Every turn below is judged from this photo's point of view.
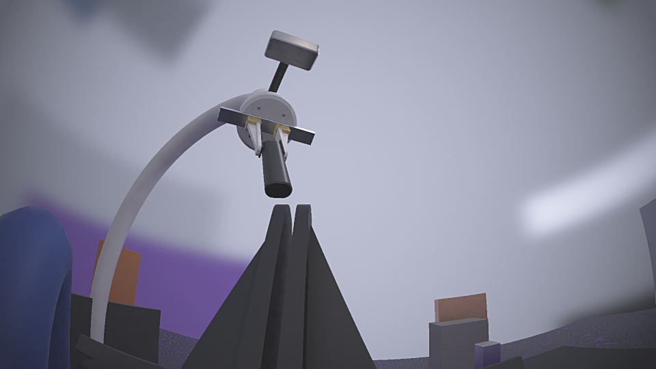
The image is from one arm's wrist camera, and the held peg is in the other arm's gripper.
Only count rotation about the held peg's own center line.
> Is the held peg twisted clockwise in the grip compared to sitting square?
No
